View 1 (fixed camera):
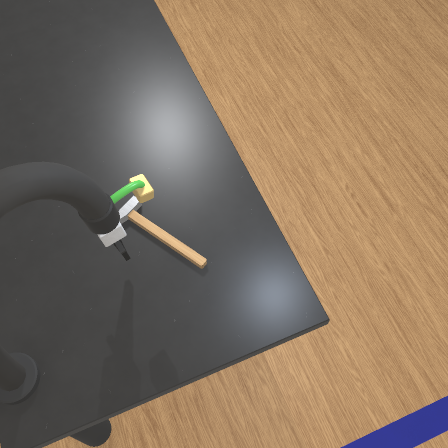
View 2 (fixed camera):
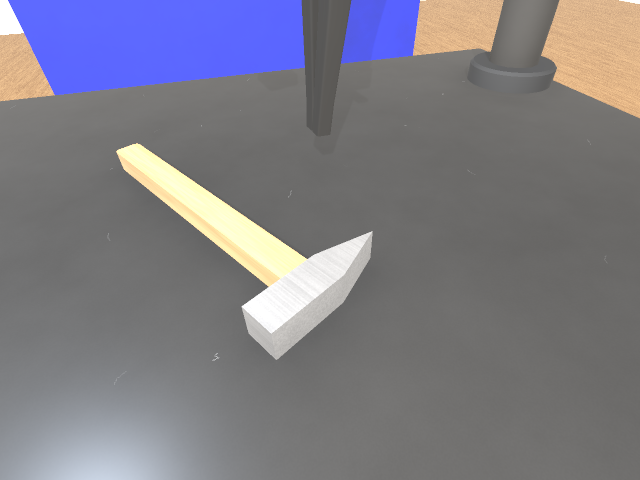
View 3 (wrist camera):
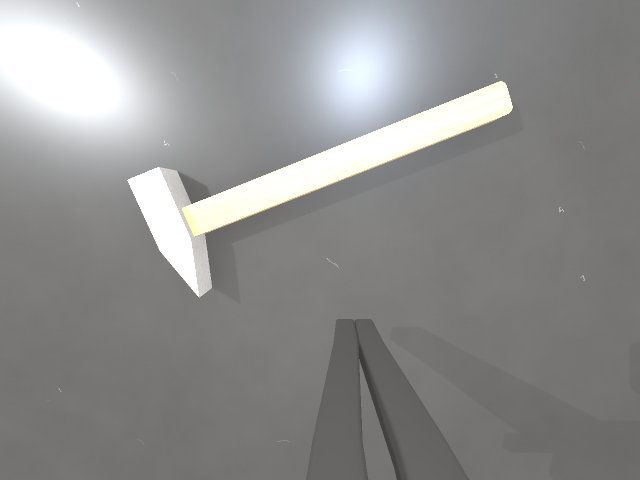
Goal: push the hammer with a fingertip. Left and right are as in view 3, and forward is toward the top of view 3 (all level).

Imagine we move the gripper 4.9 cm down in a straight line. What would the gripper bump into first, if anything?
The table
